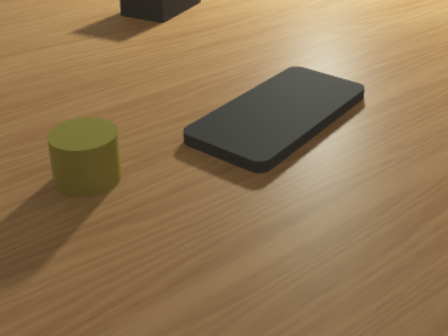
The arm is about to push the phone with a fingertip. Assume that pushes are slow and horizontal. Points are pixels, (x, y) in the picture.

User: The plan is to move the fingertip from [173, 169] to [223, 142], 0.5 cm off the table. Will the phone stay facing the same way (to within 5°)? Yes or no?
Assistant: Yes
